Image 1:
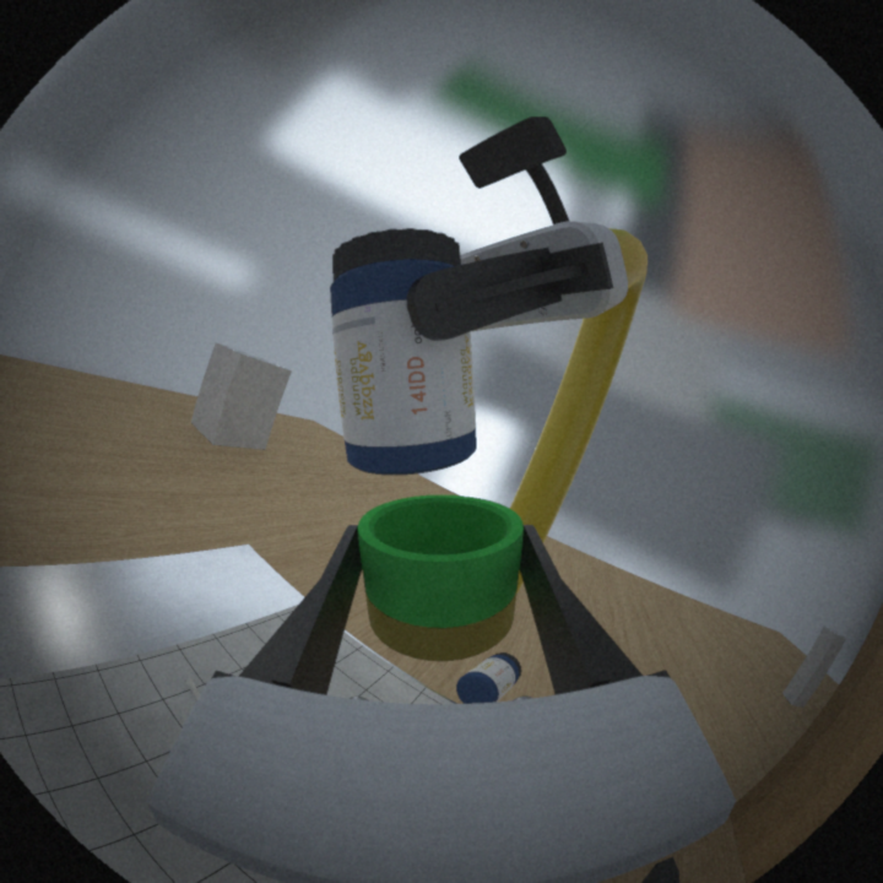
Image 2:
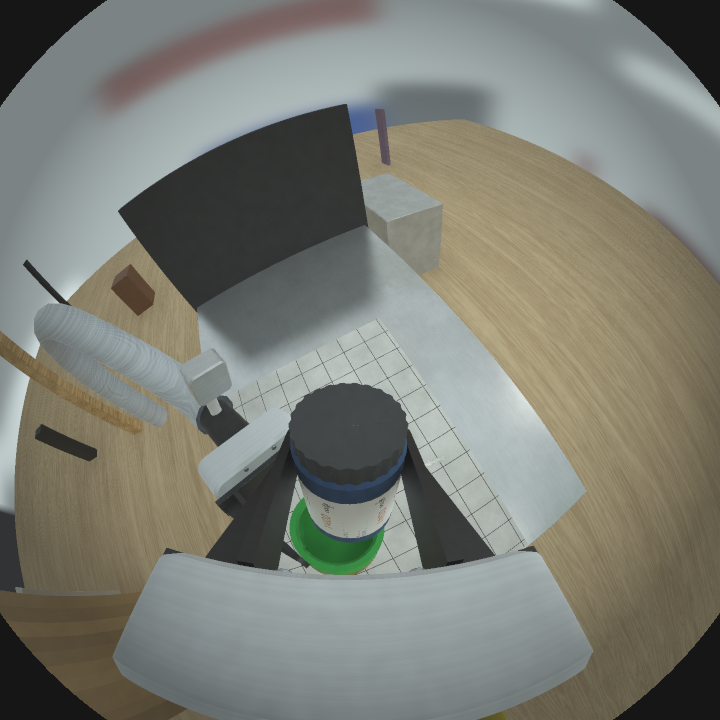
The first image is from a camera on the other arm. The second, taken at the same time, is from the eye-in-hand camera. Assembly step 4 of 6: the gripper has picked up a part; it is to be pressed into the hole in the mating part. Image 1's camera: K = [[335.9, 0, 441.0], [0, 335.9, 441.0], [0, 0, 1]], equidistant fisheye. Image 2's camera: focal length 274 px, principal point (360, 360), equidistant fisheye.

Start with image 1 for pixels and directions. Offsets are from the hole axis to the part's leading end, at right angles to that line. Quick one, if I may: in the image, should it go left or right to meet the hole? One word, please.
right
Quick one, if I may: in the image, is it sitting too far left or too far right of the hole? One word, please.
left
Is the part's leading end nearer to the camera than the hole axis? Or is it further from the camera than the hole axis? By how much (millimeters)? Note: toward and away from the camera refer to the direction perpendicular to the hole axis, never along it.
Further, 4 mm
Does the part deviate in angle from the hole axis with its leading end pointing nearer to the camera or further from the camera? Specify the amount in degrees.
Further, 4°
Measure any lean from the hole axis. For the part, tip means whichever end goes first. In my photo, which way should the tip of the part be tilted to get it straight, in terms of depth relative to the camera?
Toward the camera
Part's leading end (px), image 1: (412, 455)
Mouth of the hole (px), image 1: (440, 520)
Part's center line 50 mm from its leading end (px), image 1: (401, 337)
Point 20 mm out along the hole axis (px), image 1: (440, 477)
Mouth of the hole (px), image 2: (336, 526)
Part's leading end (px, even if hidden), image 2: (350, 505)
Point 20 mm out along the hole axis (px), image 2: (335, 518)
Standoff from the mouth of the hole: 29 mm
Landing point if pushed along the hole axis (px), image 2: (350, 518)
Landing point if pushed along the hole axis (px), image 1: (414, 517)
